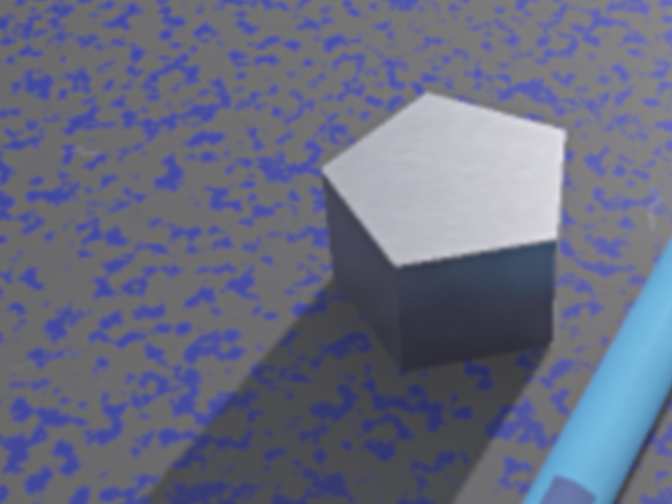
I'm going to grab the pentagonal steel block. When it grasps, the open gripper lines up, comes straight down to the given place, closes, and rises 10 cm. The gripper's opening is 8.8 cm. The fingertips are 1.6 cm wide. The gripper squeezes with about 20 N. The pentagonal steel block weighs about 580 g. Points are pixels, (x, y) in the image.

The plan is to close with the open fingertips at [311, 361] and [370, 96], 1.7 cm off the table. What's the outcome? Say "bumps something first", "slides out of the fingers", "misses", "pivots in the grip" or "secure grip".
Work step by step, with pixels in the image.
Way in: clear.
The fingers overlap it by 1.8 cm from their tips.
They meet a corner or a slope.
That's too steep for friction to hold.
Answer: slides out of the fingers
